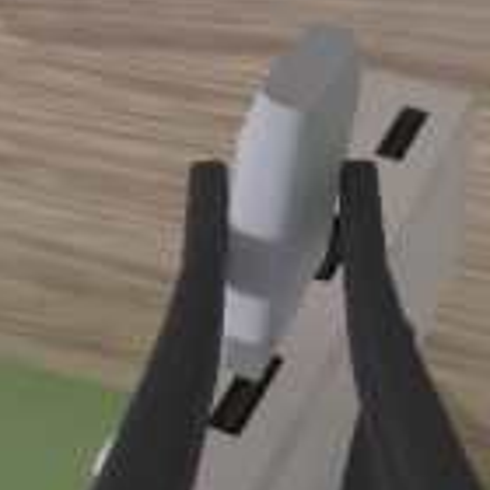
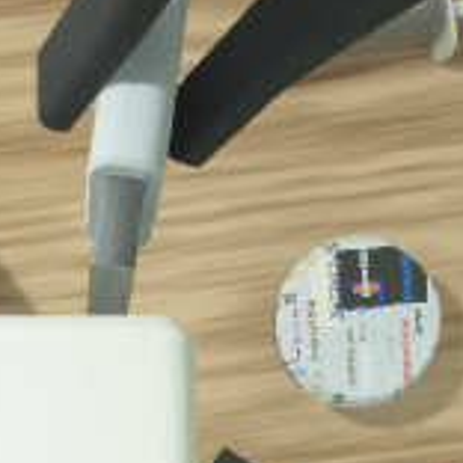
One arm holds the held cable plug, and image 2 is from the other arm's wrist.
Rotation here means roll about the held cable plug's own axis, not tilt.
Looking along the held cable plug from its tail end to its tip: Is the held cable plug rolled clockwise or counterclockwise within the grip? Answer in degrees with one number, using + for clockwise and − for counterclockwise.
+24
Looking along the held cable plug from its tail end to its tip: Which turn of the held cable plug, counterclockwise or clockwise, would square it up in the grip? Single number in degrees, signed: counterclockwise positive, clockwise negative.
+24
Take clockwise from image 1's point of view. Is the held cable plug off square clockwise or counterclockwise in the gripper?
clockwise
